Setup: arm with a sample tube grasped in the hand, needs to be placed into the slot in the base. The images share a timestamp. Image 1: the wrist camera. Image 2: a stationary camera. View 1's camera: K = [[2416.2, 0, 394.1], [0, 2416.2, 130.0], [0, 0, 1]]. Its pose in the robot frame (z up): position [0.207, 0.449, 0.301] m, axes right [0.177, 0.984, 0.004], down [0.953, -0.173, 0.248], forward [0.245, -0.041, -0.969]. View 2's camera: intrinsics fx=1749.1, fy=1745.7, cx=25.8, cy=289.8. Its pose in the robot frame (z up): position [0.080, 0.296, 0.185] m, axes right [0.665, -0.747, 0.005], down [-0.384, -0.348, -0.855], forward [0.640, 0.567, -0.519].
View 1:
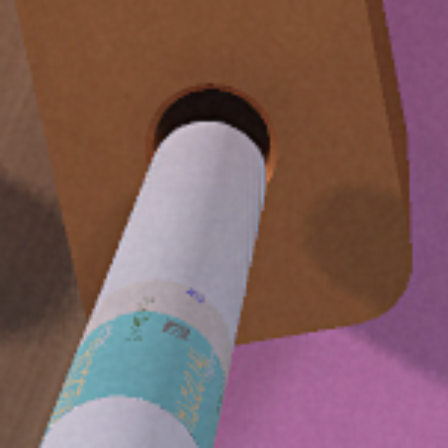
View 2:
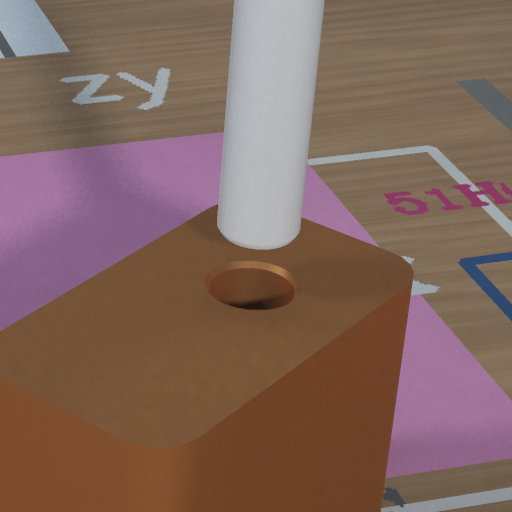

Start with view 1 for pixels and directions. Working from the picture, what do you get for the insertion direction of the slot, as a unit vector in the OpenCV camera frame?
[0.00, -0.25, 0.97]
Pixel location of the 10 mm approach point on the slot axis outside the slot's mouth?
(204,172)
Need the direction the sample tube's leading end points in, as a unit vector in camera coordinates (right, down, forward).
[0.01, -0.25, 0.97]
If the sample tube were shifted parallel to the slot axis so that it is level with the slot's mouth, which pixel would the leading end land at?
(215,153)
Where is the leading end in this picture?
(209,175)
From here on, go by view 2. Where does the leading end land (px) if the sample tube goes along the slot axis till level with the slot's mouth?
(253,282)
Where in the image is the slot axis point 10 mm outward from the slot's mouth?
(257,226)
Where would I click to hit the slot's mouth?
(252,284)
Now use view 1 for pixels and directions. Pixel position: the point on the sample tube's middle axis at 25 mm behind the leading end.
(188,247)
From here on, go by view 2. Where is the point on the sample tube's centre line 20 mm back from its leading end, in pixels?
(269,107)
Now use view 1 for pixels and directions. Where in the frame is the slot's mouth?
(211,148)
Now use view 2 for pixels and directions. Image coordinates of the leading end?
(257,230)
